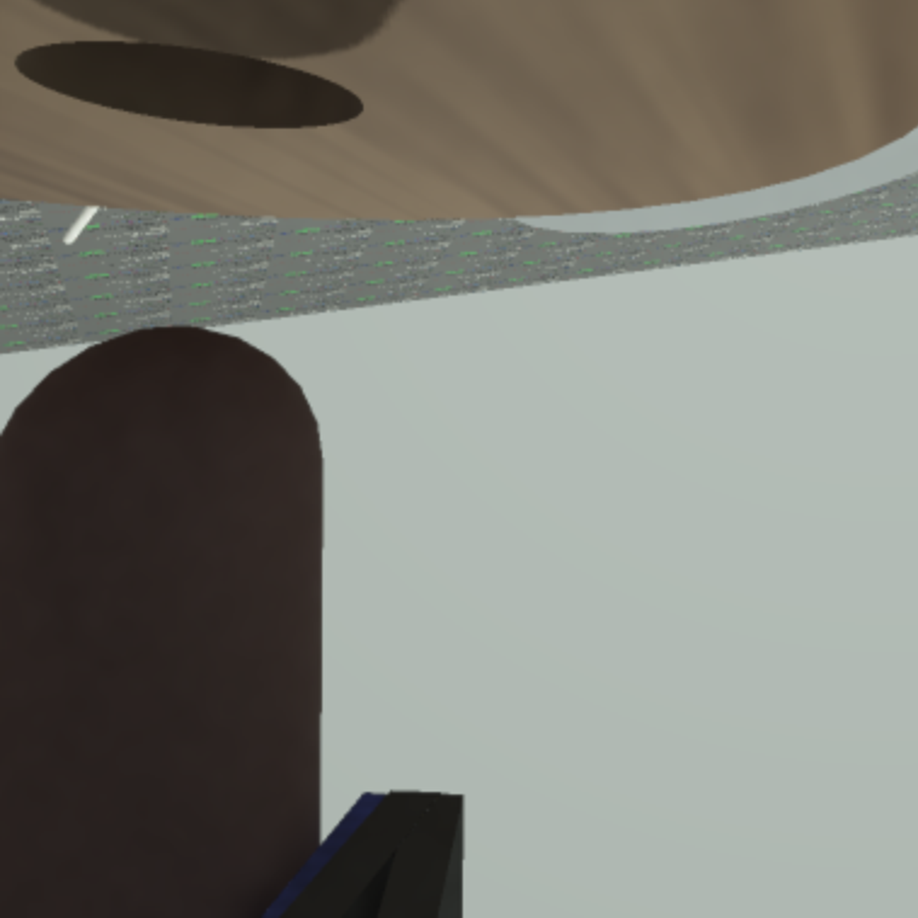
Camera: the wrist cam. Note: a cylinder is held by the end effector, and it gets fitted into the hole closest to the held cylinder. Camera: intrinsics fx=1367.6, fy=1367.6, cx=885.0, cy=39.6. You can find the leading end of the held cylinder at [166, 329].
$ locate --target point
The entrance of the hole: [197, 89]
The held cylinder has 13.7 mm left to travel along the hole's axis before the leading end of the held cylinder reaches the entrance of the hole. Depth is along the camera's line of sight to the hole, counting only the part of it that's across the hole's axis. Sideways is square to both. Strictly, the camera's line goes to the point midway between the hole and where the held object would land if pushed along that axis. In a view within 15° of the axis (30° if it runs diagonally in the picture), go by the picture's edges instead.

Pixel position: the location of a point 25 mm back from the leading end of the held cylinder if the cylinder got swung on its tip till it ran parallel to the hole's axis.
[74, 827]
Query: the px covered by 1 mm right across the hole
19.0
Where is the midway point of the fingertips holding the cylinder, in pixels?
[214, 855]
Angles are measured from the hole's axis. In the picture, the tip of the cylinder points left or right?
left
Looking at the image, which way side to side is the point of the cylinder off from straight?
Left
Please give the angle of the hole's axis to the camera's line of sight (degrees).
77°
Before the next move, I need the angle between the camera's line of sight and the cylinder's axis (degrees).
84°
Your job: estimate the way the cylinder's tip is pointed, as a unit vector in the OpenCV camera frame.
[-0.10, -0.96, 0.27]
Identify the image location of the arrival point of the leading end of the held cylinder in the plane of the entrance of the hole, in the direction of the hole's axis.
[209, 96]
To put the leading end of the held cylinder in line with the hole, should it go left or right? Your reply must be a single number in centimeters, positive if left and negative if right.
+0.1
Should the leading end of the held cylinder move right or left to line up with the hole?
Left
